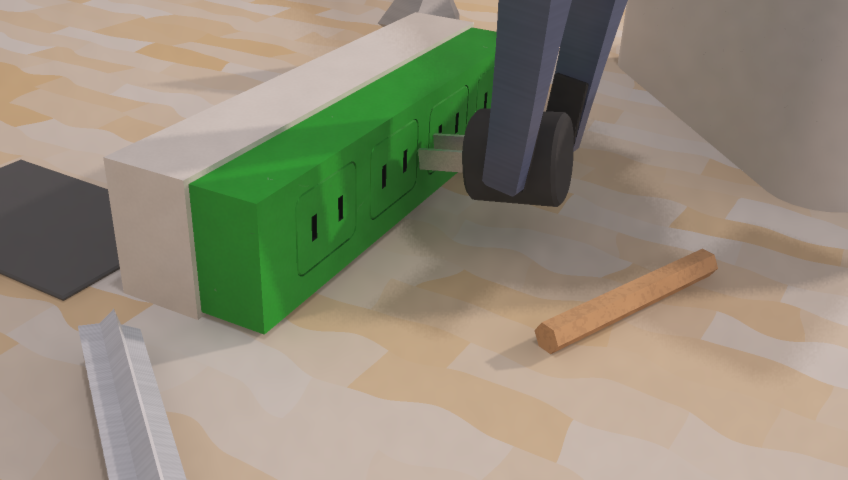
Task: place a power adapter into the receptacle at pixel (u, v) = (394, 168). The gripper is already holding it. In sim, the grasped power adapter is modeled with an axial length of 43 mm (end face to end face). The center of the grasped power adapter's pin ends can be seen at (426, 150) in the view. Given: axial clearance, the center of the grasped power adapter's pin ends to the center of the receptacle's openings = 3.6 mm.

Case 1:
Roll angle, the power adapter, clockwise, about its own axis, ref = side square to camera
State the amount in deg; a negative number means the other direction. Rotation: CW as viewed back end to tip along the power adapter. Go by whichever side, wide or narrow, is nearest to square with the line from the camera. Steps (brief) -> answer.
Across its tip, its midline runs from (425, 141) to (427, 160)
Square to the camera, that would run from (426, 140) to (425, 161)
So it's rolled about 22° counterclockwise
=> -22

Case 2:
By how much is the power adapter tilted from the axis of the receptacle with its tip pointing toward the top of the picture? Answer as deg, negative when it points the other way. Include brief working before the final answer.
Tip at (426, 150)
30 mm back along its center line: (521, 157)
If it were straight, that would be at (517, 173)
The difference has a component of 16.3 px toward the top of the picture
At about 3.44 px/mm, that's 16.3 / 3.44 = 4.7 mm
Its back end leans asin(4.7 / 30) = 9° that way, so its tip points toward the bottom of the picture
=> -9

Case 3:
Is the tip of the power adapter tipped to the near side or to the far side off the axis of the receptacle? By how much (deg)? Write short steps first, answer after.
If it were straight, the power adapter would be seen about 66° from end-on
It's seen about 69° from end-on
Its back end leans 69 - 66 = 3° to the far side, so its tip points to the near side
=> Near side, 3°

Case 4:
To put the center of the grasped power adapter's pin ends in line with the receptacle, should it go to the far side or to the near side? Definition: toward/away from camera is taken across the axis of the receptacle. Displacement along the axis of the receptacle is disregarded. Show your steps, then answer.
Tip at (426, 150), receptacle at (394, 168)
Gap along the axis ≈ 3.6 mm
Pushed straight in, it lands at (415, 148)
Its miss has a component of 15.5 px to the far side
Scale that way ≈ 1.41 px/mm
Offset = 15.5 / 1.41 = 11.0 mm
=> Near side
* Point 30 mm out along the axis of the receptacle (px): (487, 192)
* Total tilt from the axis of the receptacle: 9°
